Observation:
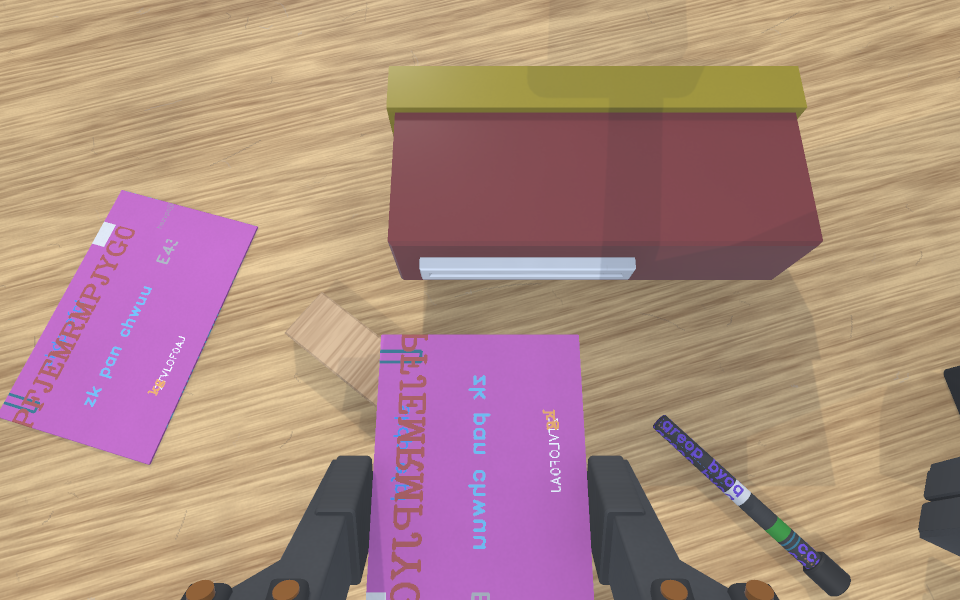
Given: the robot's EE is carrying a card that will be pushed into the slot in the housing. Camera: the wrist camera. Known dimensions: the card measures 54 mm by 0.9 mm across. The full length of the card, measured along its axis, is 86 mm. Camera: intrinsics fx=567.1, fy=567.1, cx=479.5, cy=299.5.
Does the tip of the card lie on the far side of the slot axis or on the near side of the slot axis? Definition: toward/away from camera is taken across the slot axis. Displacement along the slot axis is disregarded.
Near side
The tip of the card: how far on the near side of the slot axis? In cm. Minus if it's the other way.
+0.27
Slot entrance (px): [526, 274]
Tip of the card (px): [479, 334]
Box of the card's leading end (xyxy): [386, 334, 573, 335]
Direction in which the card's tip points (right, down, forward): [0.00, -0.95, 0.32]
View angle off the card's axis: 75°
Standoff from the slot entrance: 1.85 cm
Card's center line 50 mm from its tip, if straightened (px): [479, 531]
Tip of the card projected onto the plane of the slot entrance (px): [479, 272]
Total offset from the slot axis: 1.36 cm
